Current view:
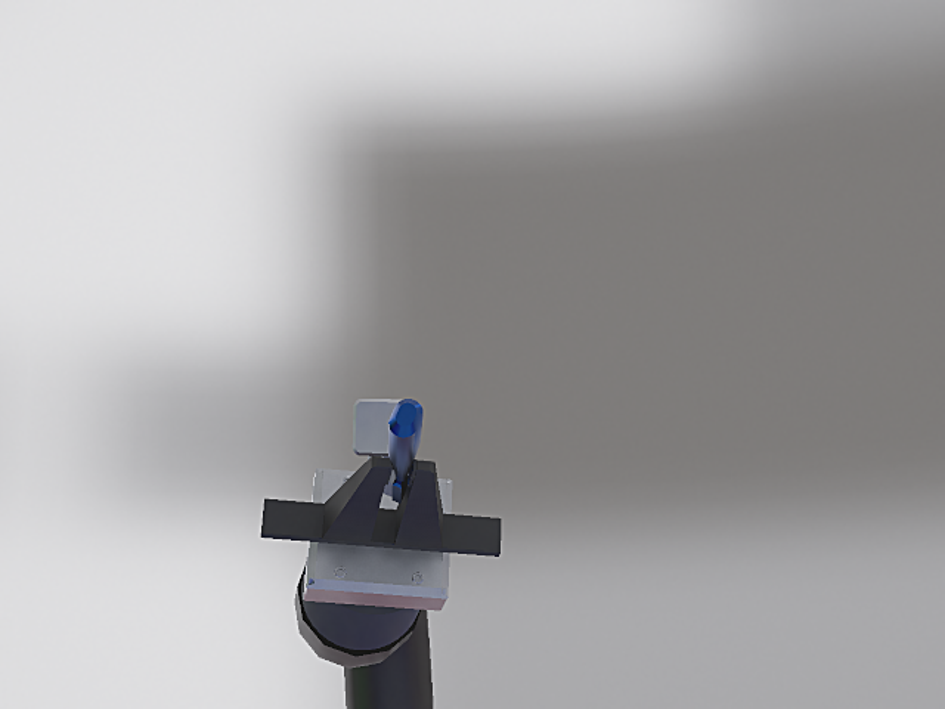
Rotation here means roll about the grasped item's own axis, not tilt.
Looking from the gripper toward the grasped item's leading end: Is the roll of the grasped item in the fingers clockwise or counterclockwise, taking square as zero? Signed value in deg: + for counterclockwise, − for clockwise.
19.7
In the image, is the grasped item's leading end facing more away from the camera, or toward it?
toward
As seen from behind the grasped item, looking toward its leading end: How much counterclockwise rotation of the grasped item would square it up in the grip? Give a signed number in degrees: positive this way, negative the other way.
-19.7
